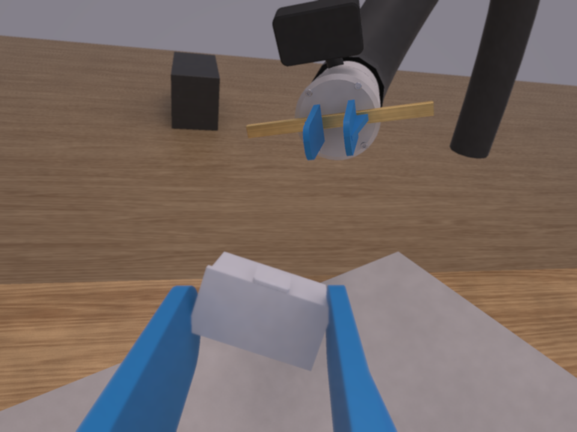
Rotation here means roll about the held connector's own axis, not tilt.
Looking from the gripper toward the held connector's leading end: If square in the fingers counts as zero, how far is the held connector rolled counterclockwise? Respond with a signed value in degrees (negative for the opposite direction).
-19
